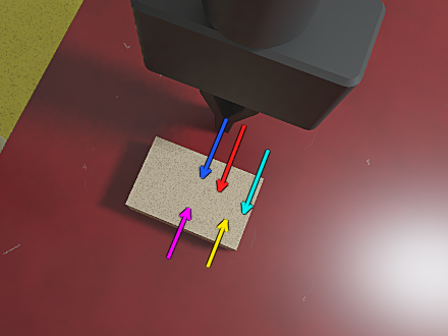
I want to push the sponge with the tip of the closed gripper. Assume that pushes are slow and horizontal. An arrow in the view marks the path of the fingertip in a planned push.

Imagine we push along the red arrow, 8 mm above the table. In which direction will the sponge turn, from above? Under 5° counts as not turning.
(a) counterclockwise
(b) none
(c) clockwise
c
